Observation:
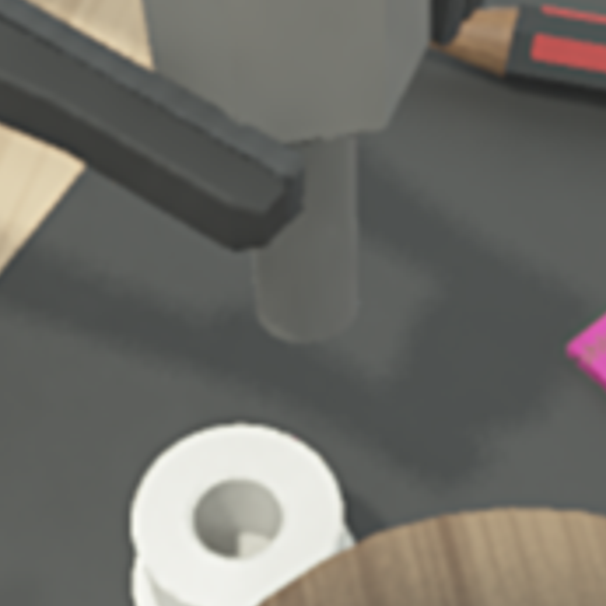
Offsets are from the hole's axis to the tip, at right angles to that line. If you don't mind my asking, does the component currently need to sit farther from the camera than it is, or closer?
closer
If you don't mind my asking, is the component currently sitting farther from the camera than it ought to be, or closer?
farther
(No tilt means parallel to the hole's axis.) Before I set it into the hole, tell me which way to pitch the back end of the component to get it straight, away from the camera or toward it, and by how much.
Toward the camera by 11°
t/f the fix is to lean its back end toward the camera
true
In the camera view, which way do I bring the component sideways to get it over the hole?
To the left
